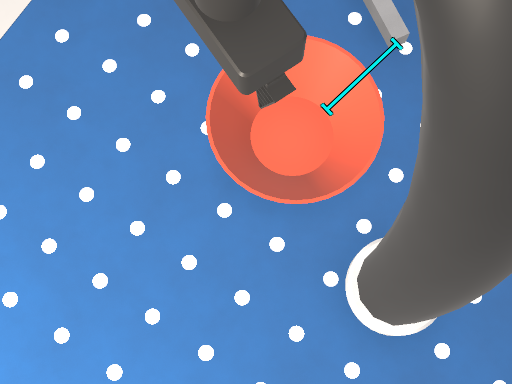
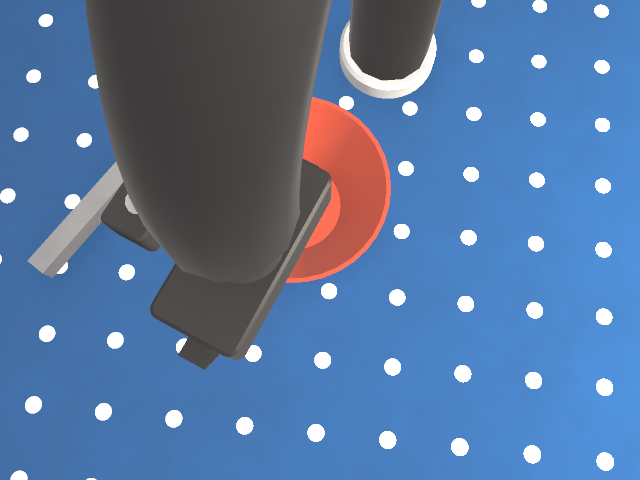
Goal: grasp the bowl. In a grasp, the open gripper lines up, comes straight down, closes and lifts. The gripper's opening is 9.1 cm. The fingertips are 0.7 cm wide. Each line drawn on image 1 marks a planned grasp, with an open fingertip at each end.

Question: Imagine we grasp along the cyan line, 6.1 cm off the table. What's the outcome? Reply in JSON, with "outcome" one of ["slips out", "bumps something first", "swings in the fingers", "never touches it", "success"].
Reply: {"outcome": "never touches it"}
